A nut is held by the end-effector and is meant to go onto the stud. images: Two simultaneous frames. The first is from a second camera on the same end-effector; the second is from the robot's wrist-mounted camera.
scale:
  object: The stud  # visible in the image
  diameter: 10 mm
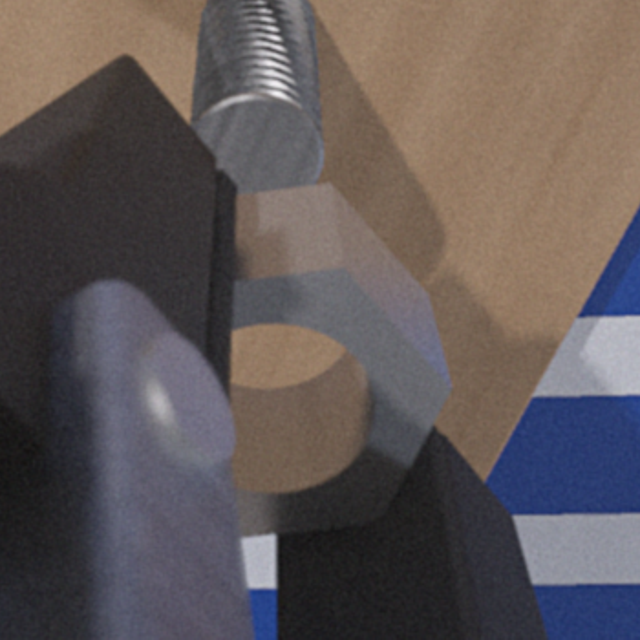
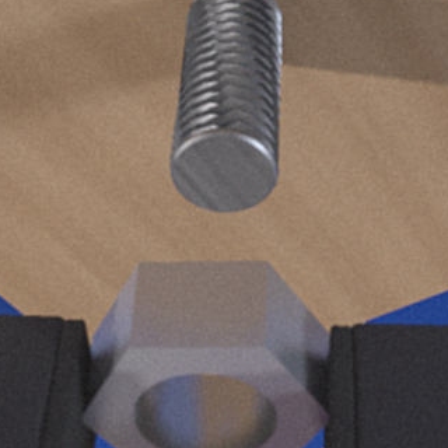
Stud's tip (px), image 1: [255, 157]
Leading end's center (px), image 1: [267, 312]
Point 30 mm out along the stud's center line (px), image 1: [251, 456]
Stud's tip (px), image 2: [223, 175]
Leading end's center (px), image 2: [210, 331]
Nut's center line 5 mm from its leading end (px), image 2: [207, 381]
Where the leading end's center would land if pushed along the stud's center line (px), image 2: [222, 167]
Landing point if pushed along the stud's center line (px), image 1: [266, 149]
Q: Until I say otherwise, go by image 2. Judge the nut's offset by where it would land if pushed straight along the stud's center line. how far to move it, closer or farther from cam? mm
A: farther, 1.0 mm
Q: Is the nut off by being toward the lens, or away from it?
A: Toward the lens, 1.0 mm.
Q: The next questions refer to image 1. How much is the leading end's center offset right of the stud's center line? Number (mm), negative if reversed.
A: 0.8
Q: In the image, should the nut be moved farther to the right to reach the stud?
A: No
